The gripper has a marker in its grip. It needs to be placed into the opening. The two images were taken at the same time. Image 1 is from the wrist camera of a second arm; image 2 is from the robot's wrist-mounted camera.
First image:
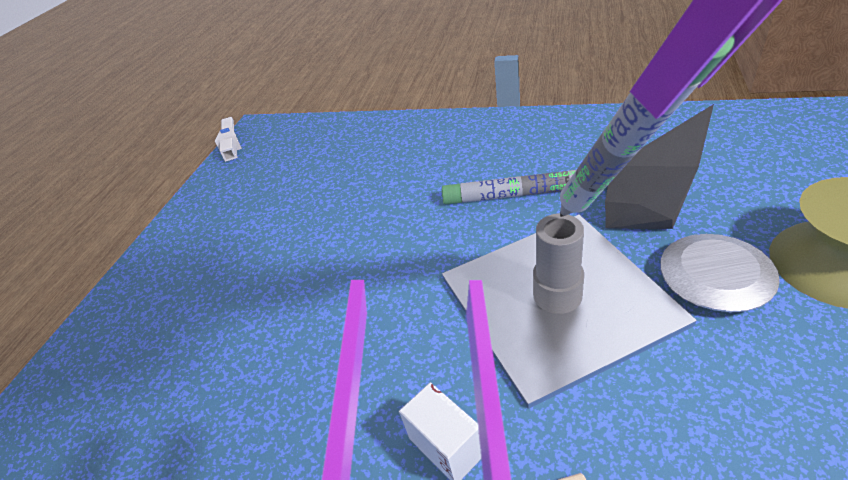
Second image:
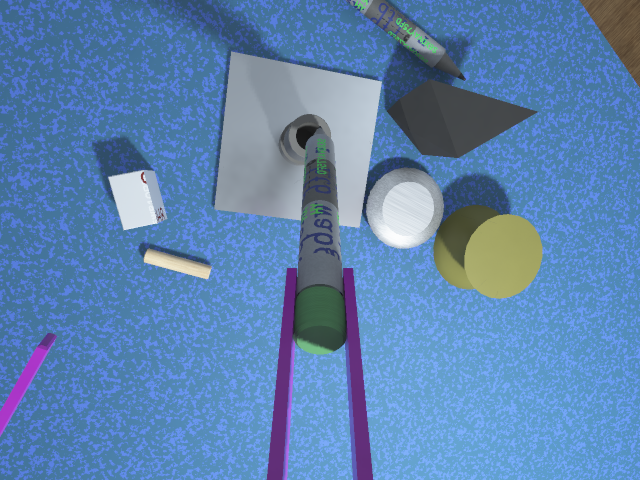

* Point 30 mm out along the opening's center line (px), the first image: (561, 184)

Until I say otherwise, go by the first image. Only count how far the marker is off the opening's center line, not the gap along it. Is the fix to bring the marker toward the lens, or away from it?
Toward the lens, 7.2 mm.
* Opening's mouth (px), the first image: (559, 228)
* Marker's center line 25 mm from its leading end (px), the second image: (320, 146)
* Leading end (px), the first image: (561, 215)
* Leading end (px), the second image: (320, 127)
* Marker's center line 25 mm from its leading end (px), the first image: (574, 199)
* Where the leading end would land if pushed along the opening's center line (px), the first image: (561, 219)
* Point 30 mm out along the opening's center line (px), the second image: (318, 129)

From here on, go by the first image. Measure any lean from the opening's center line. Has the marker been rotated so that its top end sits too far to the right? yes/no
yes

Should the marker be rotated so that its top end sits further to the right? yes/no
no
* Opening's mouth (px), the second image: (310, 136)
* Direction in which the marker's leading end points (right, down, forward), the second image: [0.00, -0.63, 0.78]

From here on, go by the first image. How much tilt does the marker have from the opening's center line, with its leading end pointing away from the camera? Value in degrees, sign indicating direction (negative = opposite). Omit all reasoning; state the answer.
29

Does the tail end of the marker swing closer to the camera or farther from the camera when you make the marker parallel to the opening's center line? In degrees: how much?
29 degrees farther
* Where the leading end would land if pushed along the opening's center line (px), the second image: (319, 127)
